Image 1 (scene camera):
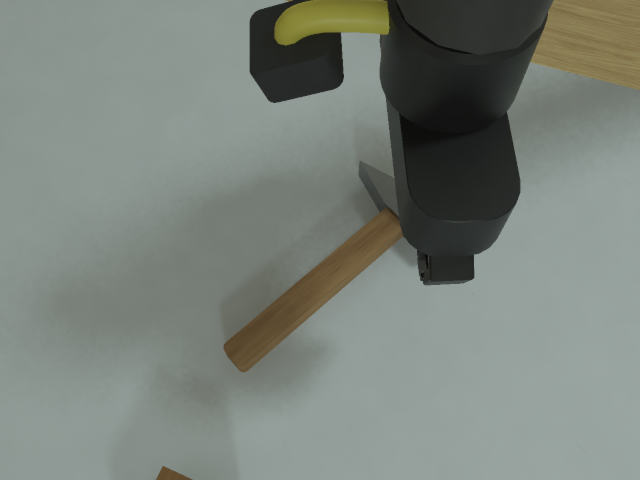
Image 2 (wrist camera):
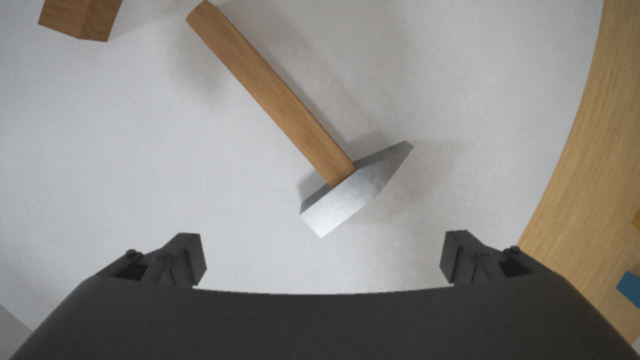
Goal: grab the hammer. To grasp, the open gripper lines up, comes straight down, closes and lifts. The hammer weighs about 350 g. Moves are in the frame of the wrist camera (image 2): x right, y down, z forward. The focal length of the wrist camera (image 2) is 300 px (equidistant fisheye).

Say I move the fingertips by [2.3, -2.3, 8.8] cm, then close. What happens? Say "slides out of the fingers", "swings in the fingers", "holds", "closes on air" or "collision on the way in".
holds

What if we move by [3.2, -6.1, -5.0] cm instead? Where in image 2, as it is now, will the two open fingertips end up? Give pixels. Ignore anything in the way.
[243, 81] and [568, 99]

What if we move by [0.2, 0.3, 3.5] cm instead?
[230, 242] and [422, 240]

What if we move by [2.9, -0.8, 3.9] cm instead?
[277, 224] and [461, 219]

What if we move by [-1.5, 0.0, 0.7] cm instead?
[180, 246] and [406, 248]

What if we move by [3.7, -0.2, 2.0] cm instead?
[287, 241] and [487, 233]

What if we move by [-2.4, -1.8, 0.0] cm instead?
[157, 210] and [393, 211]

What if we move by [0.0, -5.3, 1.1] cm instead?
[210, 140] and [434, 138]
